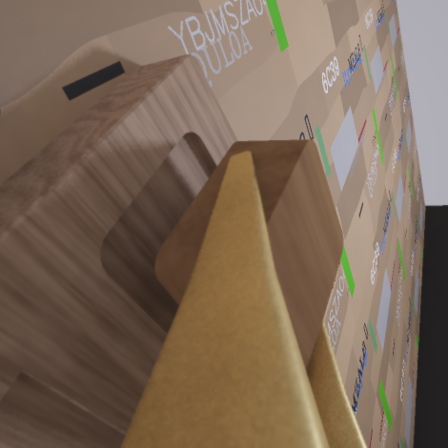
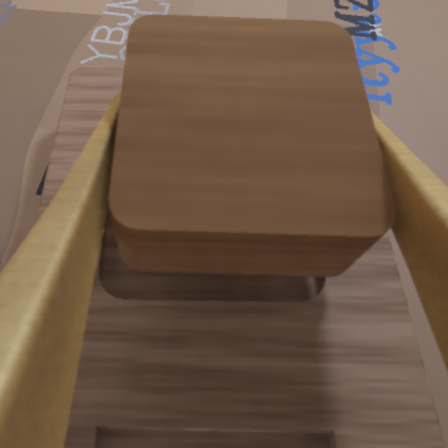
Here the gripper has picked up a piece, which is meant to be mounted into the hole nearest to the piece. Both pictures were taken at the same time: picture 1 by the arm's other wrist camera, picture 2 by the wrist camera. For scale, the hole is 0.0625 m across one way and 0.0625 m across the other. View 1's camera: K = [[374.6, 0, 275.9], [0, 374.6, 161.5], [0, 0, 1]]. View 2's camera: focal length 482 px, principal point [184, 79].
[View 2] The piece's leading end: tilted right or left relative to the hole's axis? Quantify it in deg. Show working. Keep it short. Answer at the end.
Leading end at [231, 165]
20 mm back along its center line: [240, 128]
If it were straight, that would be at [236, 124]
The difference has a component of 4.4 px right
At about 3.98 px/mm, that's 4.4 / 3.98 = 1.1 mm
Its back end leans asin(1.1 / 20) = 3° that way, so its leading end points left
Answer: left, 3°

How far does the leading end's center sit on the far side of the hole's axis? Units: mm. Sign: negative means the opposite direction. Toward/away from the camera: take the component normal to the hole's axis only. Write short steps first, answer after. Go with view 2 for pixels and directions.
View 2: leading end at [231, 165], hole at [210, 193]
View 1: leading end at [234, 247], hole at [193, 238]
Let g be the gap along the axis, d the offset away from view 2's camera, and s the offset to the right in view 2
s ≈ 5.6 mm
In view 2 it looks 8.3 mm out along the axis: 0.47 g + 0.88 d - 0.03 s = 8.3
In view 1 it looks 14.8 mm out along the axis: 0.78 g + 0.44 d + 0.44 s = 14.8
Solving: g = 14.9 mm, d = 1.7 mm
Answer: 1.7

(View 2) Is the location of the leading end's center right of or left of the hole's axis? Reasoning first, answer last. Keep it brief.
Leading end at [231, 165], hole at [210, 193]
Gap along the axis ≈ 14.9 mm
Pushed straight in, it lands at [228, 190]
Its miss has a component of 18.2 px right
Scale that way ≈ 3.26 px/mm
Offset = 18.2 / 3.26 = 5.6 mm
Answer: right

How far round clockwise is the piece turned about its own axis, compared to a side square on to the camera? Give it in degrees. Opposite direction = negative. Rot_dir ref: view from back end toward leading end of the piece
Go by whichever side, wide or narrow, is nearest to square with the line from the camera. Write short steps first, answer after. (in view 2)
Across its leading end, its midline runs from [126, 161] to [335, 168]
Square to the camera, that would run from [132, 138] to [336, 194]
So it's rolled about 15° counterclockwise
Answer: -15

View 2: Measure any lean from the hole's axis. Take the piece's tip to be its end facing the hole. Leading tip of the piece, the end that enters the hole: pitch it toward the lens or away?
Toward the lens

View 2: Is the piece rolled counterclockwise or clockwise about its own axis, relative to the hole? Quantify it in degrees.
0°
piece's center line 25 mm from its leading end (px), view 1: [296, 255]
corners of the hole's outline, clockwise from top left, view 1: [192, 123], [252, 228], [195, 361], [89, 256]
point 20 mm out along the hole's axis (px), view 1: [239, 239]
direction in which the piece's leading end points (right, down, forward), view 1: [-0.89, -0.01, 0.46]
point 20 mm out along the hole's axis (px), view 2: [212, 158]
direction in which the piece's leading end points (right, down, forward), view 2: [-0.04, 0.60, 0.80]
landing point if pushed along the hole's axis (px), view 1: [202, 246]
